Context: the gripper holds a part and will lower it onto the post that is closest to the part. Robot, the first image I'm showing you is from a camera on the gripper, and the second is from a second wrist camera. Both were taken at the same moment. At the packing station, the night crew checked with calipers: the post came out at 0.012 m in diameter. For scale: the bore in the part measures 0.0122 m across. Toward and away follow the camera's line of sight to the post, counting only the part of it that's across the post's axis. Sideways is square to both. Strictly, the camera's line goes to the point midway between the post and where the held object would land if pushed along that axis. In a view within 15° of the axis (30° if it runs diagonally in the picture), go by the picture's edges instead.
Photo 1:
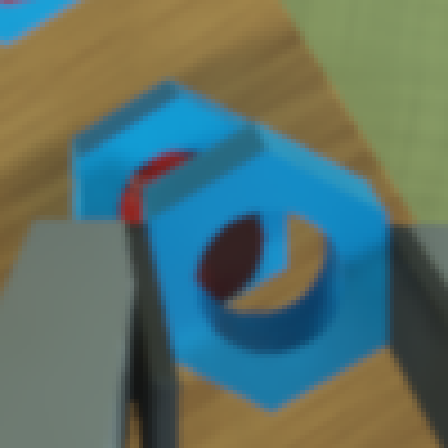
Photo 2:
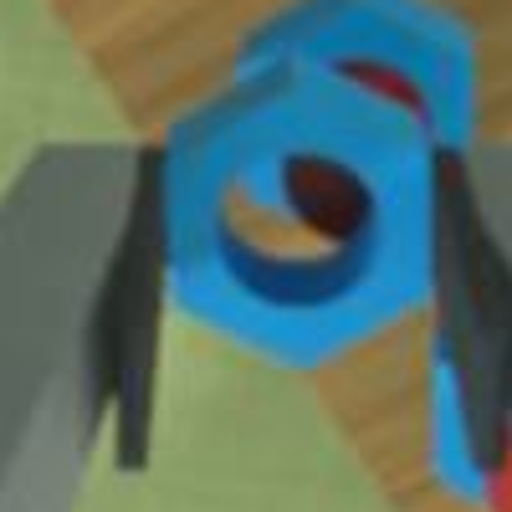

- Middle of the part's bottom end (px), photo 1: (255, 244)
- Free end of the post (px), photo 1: (200, 245)
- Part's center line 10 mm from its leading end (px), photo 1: (269, 281)
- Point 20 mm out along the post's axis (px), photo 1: (236, 312)
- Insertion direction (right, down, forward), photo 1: [-0.02, -0.08, 1.00]
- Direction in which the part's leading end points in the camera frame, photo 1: [0.03, -0.13, 0.99]
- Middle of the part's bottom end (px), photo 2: (296, 186)
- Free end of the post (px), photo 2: (356, 180)
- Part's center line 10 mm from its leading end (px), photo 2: (298, 230)
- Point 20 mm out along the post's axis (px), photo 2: (355, 285)
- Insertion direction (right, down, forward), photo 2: [0.10, -0.38, 0.92]
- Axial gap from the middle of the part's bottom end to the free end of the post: 0.9 mm
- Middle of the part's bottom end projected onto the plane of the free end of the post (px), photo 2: (296, 182)
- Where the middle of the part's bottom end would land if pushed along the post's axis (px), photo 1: (253, 242)
